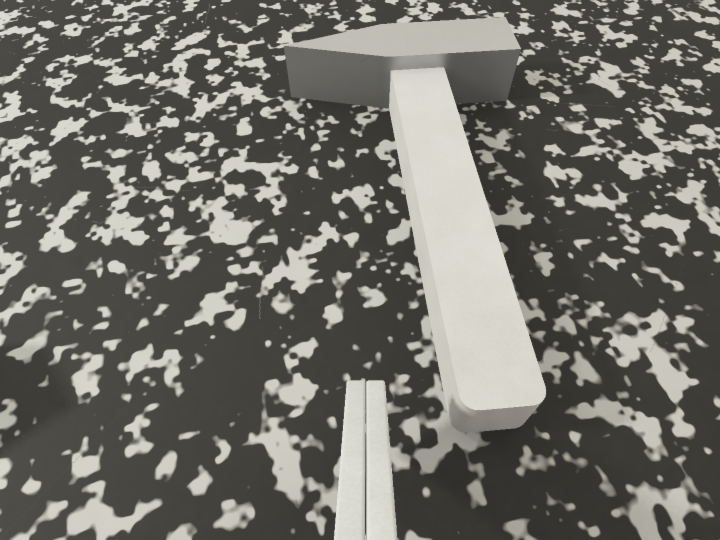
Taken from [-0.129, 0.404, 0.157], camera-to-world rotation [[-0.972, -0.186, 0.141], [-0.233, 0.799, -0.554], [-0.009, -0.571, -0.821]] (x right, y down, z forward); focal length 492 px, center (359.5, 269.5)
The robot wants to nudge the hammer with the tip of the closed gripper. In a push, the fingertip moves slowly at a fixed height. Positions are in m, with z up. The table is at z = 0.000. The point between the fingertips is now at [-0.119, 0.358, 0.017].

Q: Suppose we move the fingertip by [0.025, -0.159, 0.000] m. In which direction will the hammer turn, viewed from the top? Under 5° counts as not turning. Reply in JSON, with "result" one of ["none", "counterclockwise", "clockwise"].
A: {"result": "none"}
